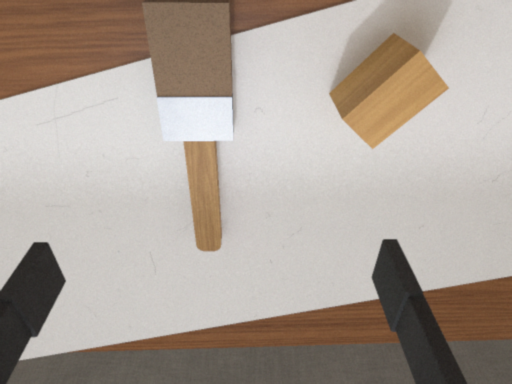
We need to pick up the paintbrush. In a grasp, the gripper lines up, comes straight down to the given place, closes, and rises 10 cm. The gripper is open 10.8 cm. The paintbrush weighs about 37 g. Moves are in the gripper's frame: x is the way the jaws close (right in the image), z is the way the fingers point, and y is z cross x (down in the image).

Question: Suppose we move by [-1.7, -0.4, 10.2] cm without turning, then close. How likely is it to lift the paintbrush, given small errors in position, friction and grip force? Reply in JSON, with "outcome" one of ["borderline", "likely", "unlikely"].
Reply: {"outcome": "borderline"}
